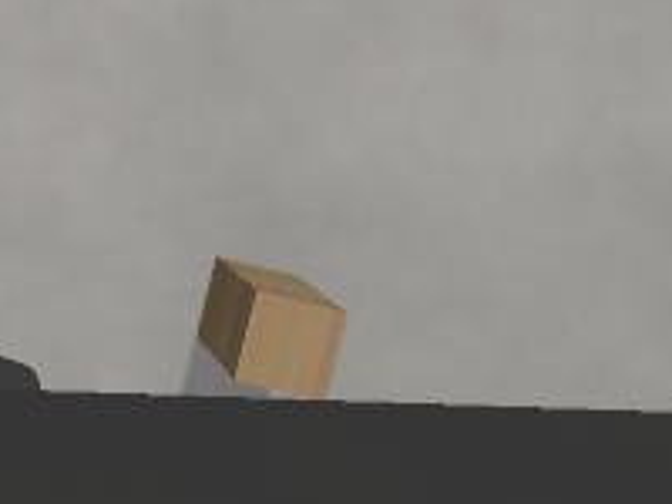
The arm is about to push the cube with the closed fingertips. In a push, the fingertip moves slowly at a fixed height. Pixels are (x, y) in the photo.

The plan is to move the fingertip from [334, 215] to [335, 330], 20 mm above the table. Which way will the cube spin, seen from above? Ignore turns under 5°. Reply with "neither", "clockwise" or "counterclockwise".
clockwise
